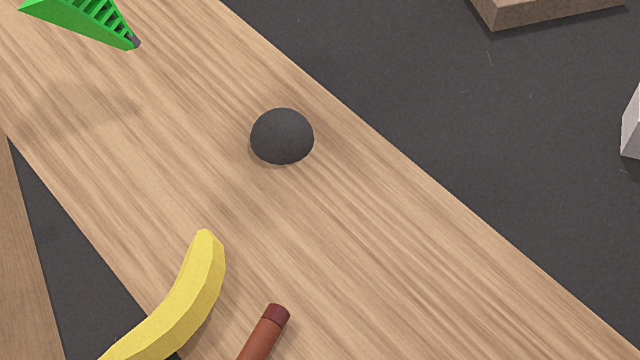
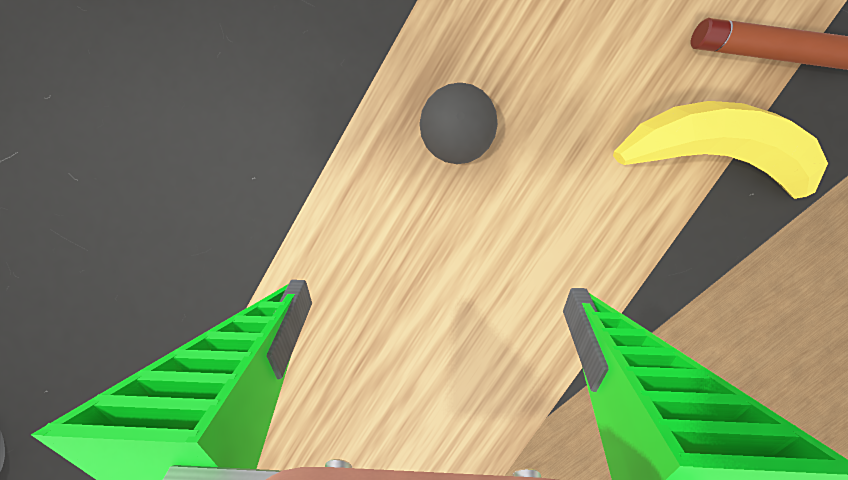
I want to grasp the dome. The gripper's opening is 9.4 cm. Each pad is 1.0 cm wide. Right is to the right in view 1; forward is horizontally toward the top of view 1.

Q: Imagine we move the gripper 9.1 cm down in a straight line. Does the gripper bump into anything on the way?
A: No.
